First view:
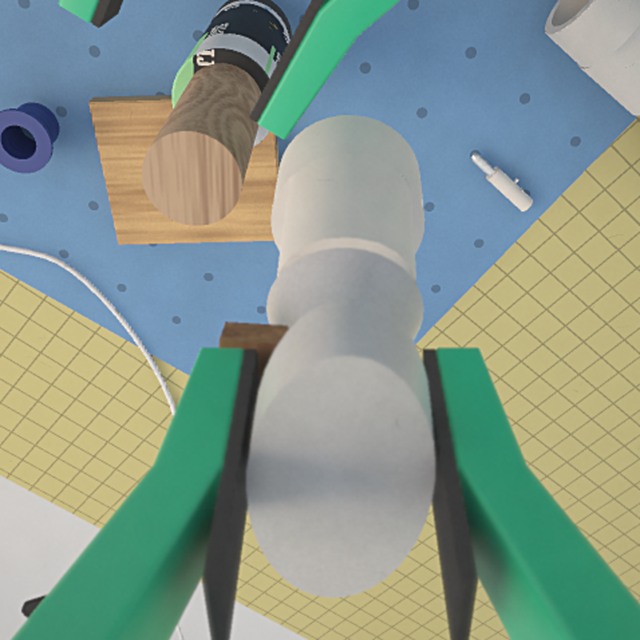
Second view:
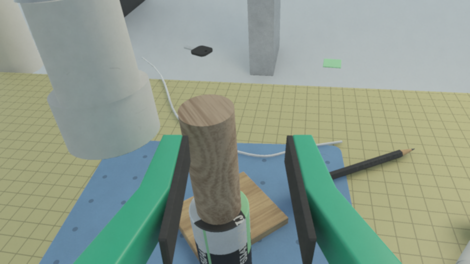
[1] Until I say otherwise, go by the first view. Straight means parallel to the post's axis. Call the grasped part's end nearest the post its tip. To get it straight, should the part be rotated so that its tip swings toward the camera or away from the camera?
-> Away from the camera
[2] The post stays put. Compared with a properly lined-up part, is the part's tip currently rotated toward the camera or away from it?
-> The tip is rotated 8° toward the camera.
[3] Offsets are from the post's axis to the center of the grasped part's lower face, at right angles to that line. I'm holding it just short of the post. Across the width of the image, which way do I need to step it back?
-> To the left.
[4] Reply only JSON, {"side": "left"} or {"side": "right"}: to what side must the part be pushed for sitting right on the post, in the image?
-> {"side": "left"}
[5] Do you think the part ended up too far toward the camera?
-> Yes
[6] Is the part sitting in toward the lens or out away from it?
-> in
